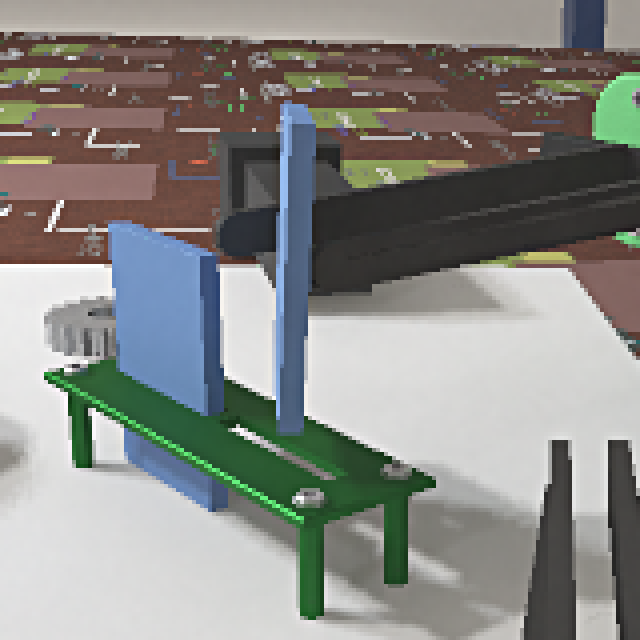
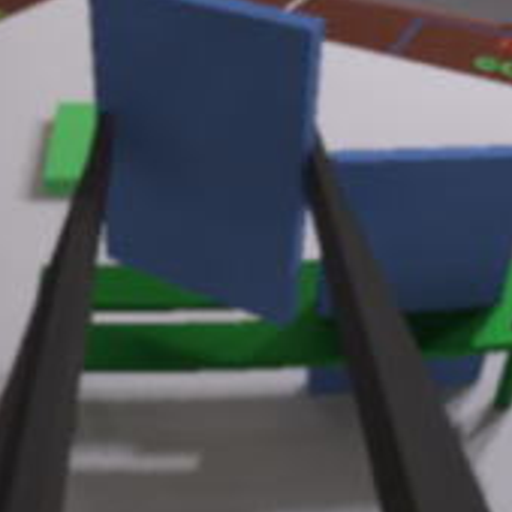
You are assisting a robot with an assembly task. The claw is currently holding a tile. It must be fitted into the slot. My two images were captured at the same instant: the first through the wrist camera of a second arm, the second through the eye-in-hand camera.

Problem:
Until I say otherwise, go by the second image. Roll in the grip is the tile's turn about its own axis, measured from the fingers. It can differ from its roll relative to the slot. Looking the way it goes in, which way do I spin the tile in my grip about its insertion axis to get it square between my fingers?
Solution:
Counterclockwise
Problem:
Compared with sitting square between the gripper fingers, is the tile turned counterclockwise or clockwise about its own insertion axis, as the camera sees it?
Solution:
Clockwise
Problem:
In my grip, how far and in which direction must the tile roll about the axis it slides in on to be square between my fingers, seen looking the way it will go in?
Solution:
31° counterclockwise
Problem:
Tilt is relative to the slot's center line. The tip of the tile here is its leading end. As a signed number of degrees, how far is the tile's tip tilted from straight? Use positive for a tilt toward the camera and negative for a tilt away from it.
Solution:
-4°
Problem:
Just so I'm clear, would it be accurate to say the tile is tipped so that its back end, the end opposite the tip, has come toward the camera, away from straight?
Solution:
Yes
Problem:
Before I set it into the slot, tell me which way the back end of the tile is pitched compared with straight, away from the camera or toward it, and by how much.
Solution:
Toward the camera by 4°
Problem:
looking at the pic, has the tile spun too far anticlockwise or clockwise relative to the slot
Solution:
clockwise
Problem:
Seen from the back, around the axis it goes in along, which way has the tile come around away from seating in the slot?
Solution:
Clockwise
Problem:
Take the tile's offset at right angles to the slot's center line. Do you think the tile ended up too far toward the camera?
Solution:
Yes
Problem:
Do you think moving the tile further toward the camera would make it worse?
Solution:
Yes
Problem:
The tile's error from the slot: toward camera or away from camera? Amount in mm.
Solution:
Toward camera, 2 mm.
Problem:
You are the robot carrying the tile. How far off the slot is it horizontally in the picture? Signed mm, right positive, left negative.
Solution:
+1 mm
